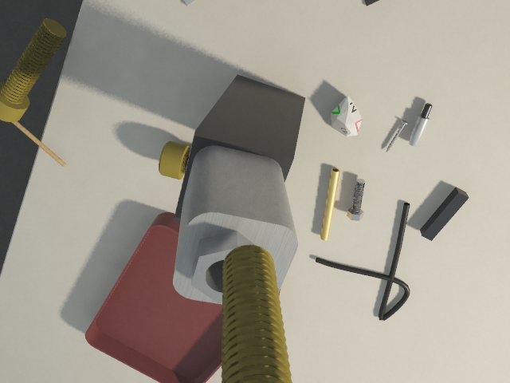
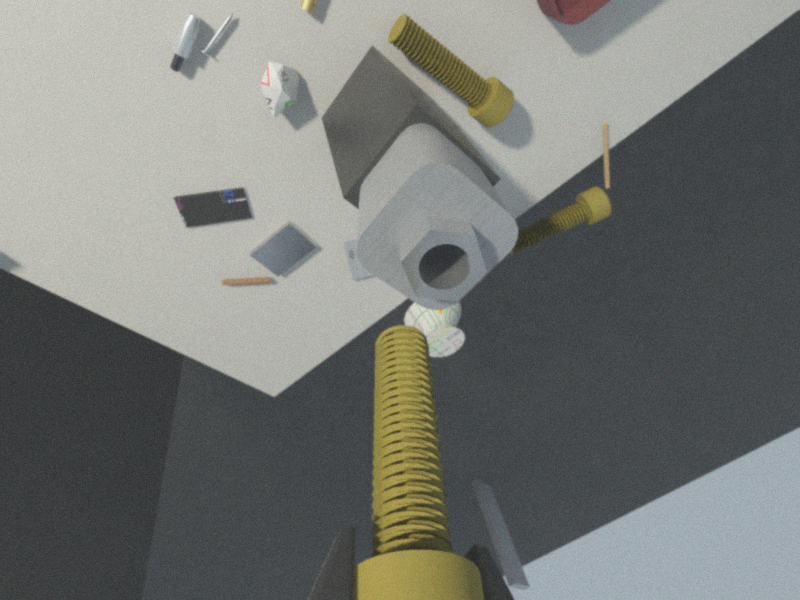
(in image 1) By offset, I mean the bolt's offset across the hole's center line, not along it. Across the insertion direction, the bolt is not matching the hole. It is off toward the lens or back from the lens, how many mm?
Toward the lens, 25.6 mm.
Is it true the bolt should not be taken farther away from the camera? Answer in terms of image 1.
No
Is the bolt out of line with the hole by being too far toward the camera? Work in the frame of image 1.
Yes
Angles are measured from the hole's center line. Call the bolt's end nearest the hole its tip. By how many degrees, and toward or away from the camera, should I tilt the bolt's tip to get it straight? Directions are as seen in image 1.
4 degrees, toward the camera.
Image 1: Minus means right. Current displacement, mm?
-8.8 mm
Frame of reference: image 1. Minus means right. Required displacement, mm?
8.8 mm
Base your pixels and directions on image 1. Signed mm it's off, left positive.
-8.8 mm
